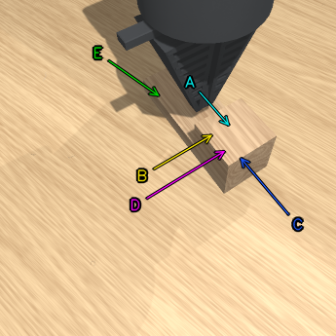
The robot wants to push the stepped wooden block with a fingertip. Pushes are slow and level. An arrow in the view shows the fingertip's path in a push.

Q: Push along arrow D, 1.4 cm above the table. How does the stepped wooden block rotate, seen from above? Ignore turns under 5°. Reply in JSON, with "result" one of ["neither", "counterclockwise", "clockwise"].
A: {"result": "counterclockwise"}
